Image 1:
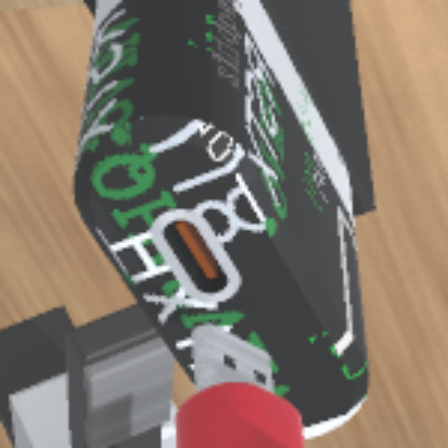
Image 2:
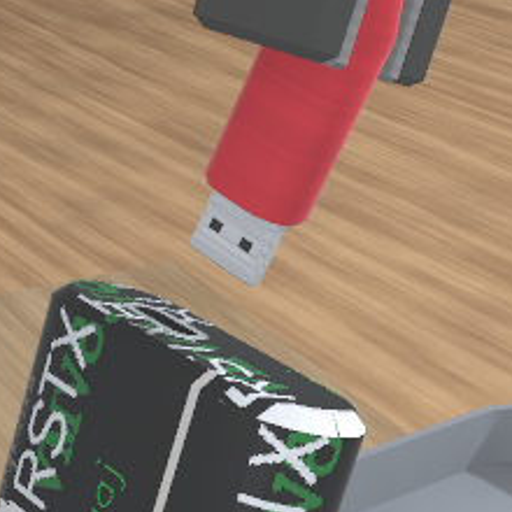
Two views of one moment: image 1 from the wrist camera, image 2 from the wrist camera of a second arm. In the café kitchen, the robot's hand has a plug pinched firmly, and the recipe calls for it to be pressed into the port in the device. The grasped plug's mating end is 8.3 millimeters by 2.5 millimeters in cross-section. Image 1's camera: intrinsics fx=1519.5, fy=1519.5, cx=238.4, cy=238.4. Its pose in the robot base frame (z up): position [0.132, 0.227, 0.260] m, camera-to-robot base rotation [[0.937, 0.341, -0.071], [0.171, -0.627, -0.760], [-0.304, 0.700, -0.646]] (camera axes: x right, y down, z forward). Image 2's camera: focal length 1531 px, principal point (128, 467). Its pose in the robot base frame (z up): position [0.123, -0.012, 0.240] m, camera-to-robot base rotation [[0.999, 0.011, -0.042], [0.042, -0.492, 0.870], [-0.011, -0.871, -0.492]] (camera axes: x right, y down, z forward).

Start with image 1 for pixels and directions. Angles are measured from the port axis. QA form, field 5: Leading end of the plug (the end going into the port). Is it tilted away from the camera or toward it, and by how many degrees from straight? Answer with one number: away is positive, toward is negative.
-12°

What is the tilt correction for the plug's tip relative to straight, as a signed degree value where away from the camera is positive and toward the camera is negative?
+12°
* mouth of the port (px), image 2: (165, 320)
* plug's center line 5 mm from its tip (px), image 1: (235, 393)
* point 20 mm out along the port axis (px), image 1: (191, 423)
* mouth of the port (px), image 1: (196, 257)
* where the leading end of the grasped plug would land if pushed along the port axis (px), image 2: (201, 336)
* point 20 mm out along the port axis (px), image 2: (224, 120)

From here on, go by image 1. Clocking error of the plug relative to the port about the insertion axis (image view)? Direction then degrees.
CCW 20 deg
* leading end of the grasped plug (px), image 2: (223, 264)
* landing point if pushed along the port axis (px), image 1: (230, 287)
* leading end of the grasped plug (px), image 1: (230, 343)

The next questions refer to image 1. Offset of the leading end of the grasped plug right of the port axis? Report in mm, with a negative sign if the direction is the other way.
3

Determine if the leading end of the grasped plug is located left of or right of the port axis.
right
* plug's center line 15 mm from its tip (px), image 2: (290, 121)
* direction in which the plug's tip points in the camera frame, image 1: [-0.08, -0.77, 0.63]

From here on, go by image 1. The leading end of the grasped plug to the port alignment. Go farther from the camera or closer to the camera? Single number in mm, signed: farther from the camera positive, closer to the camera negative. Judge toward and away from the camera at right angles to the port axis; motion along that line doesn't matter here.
-3

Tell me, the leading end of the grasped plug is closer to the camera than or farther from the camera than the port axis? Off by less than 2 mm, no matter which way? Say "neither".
farther
